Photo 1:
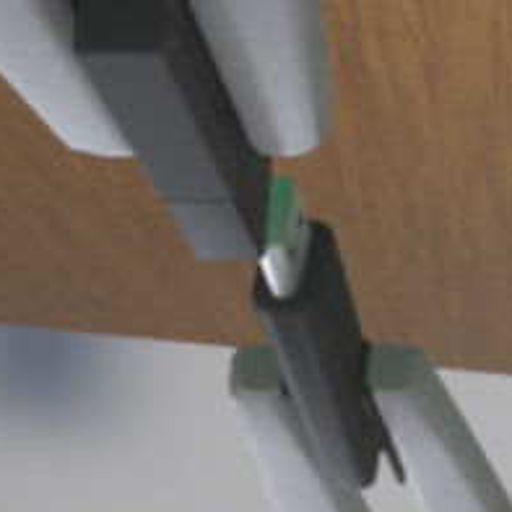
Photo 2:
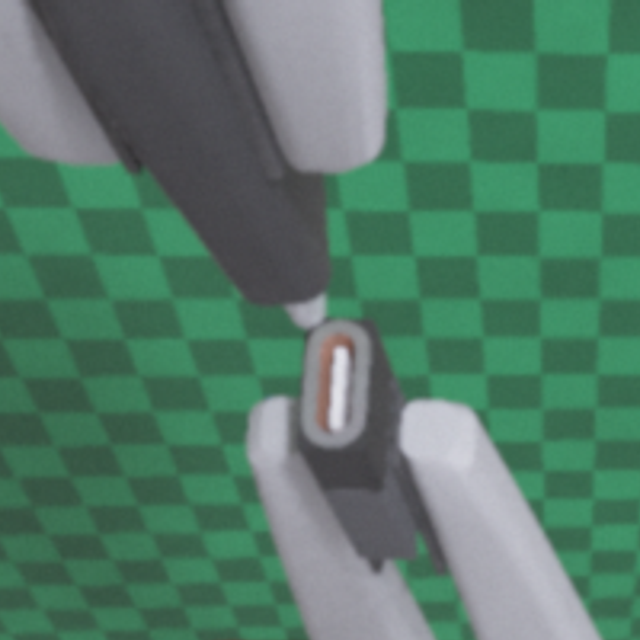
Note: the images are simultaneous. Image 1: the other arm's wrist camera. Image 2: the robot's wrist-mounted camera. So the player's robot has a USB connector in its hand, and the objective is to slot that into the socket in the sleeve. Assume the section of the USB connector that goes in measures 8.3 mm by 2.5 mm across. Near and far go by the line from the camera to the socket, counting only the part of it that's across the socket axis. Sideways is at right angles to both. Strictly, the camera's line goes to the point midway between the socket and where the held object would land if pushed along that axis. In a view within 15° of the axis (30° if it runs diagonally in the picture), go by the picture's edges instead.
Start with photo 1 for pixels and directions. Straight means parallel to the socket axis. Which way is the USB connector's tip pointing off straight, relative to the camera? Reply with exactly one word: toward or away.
away
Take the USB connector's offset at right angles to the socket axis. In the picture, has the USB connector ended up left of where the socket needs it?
No
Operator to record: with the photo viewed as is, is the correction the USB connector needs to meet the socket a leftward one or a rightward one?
Leftward
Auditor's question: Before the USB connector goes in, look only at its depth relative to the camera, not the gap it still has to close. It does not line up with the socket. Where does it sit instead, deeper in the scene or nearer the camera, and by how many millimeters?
Deeper in the scene, 3.5 mm
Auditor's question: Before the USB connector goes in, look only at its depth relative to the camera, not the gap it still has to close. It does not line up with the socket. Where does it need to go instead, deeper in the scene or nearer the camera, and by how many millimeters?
Nearer the camera, 3.5 mm
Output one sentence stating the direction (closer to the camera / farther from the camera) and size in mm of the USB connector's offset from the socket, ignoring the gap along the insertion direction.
The USB connector is 3.5 mm farther from the camera.
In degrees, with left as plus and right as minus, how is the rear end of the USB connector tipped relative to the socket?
+4°
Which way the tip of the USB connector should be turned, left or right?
It should be turned to the left.
